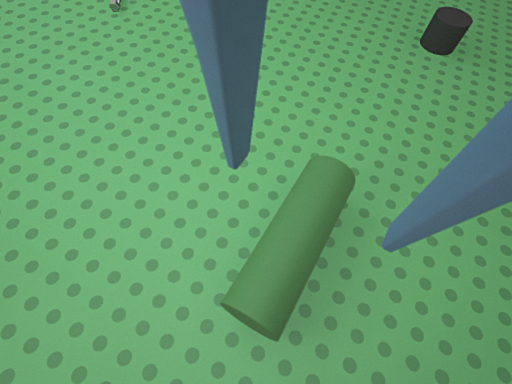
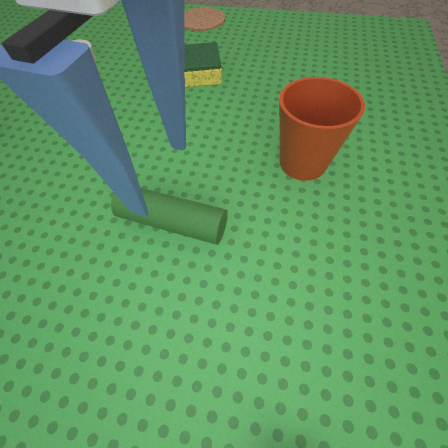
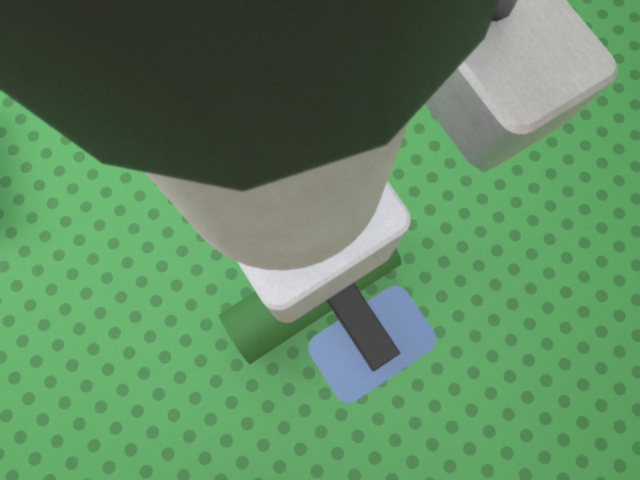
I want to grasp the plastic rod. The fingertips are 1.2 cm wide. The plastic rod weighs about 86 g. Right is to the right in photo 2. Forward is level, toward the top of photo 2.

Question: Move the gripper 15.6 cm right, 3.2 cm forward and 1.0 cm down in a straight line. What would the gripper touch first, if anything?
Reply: The cup
